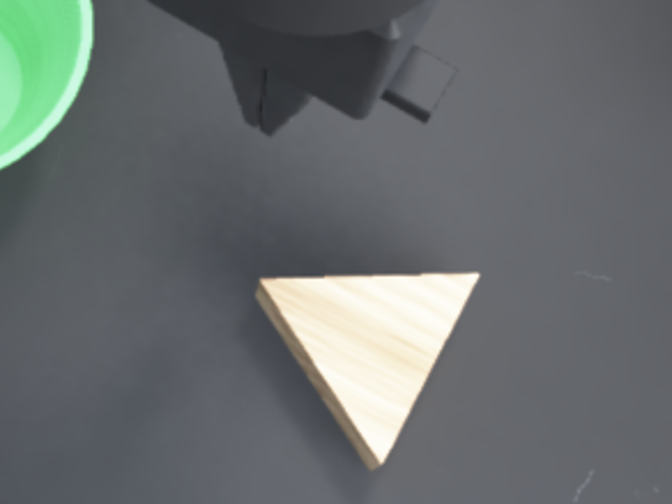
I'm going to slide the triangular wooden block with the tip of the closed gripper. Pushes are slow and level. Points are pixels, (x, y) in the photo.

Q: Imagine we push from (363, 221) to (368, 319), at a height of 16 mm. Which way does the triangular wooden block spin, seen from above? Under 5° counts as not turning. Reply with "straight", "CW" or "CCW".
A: straight
